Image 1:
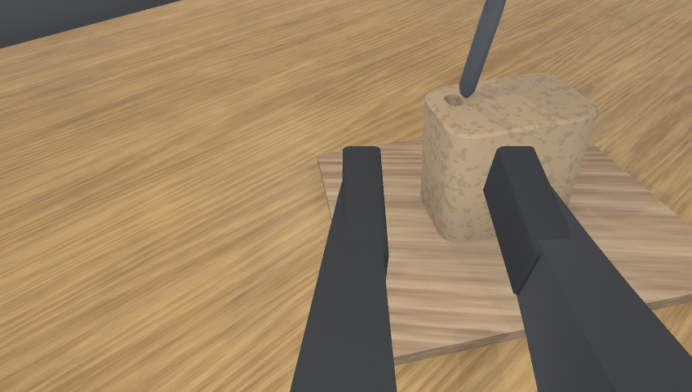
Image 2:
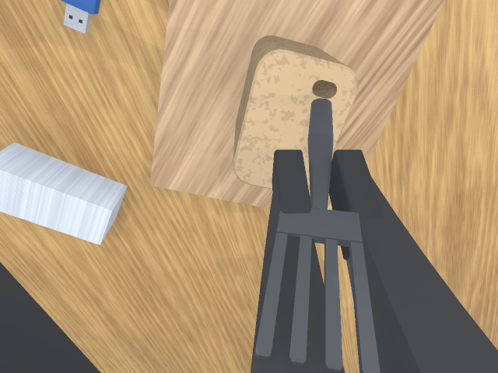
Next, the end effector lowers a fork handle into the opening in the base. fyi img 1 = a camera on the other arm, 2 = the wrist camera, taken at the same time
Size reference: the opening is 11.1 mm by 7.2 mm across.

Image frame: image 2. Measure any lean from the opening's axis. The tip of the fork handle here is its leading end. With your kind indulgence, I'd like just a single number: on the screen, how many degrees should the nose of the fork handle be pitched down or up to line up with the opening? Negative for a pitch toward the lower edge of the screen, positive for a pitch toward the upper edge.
-4°
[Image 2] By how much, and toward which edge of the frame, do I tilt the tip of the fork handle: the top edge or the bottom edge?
4° toward the bottom edge
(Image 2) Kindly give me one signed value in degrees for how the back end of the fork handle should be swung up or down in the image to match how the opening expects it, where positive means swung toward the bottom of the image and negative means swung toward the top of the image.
-4°
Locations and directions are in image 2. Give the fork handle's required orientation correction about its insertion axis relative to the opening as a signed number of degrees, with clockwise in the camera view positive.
14°
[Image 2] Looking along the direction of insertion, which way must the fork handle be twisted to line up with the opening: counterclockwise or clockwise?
clockwise
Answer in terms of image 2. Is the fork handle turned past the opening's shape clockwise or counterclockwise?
counterclockwise
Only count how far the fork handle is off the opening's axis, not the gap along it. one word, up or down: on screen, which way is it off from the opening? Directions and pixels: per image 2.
down
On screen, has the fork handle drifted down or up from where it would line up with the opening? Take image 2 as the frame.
Down
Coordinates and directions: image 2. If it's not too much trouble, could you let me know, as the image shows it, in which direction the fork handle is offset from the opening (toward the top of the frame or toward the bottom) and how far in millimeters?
Toward the bottom of the frame, 5 mm
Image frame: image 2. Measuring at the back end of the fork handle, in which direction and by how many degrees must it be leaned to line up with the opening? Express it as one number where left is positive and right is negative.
-12°
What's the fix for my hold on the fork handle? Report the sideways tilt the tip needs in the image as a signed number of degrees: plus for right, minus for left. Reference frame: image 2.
-12°
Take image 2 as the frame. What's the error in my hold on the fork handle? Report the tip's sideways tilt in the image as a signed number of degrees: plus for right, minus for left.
12°
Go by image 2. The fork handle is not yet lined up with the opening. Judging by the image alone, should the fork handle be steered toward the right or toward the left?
Toward the right
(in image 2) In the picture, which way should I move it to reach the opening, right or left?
right
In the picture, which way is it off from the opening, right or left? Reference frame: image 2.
left
